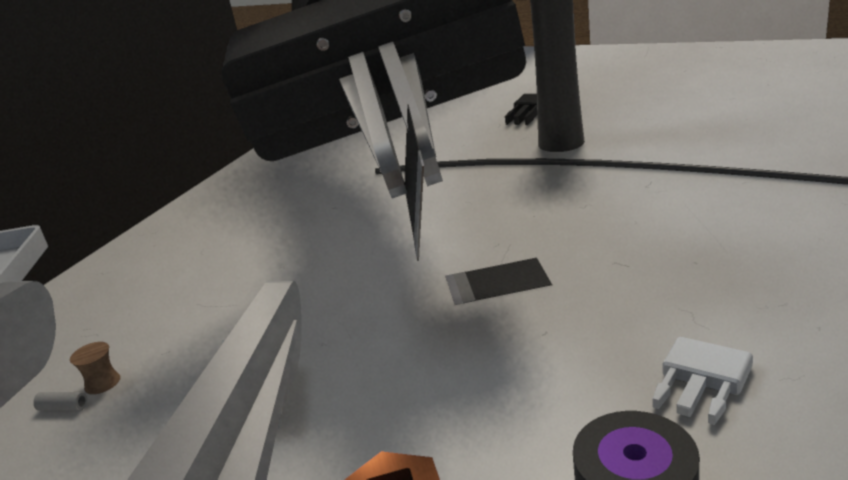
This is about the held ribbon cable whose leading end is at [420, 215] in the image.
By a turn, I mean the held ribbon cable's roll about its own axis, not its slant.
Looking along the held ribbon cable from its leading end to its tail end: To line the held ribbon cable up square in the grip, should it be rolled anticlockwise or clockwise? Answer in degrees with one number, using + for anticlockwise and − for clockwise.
20
